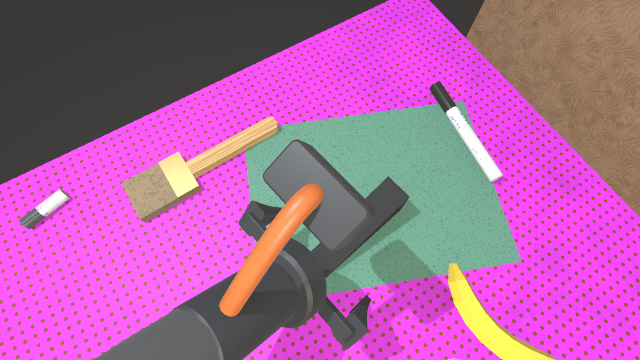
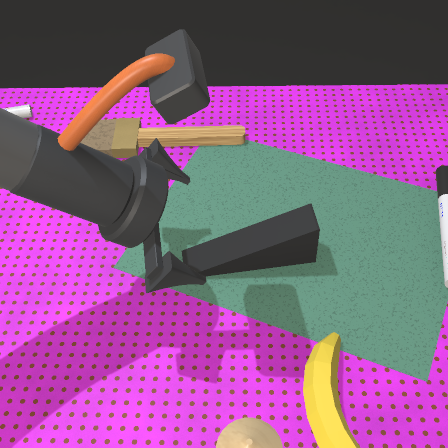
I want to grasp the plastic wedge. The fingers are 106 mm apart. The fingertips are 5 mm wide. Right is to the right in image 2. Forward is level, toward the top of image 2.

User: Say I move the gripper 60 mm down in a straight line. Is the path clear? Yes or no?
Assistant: No
